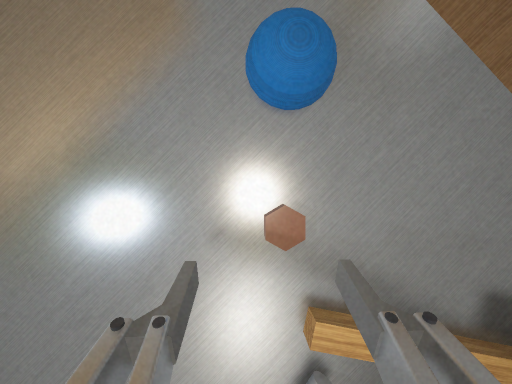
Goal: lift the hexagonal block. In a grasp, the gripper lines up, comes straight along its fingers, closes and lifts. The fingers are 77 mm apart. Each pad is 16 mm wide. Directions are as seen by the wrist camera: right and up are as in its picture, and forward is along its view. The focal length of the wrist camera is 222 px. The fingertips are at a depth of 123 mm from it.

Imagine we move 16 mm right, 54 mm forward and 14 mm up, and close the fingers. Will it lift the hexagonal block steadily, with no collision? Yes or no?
Yes

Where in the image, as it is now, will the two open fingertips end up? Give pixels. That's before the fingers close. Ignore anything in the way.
[235, 230] and [331, 229]
